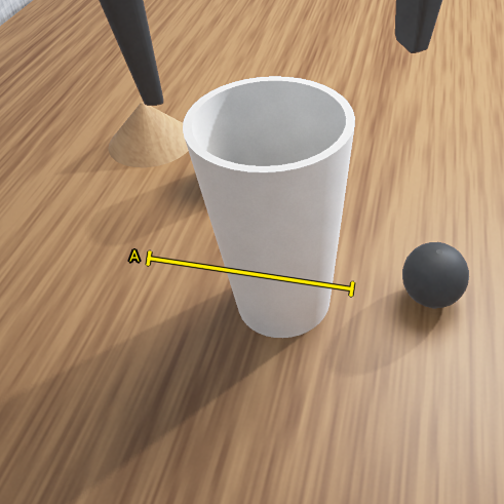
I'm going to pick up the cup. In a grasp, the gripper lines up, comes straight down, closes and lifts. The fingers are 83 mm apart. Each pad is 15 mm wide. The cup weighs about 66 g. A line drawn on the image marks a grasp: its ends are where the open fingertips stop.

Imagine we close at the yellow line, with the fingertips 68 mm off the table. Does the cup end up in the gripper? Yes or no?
No
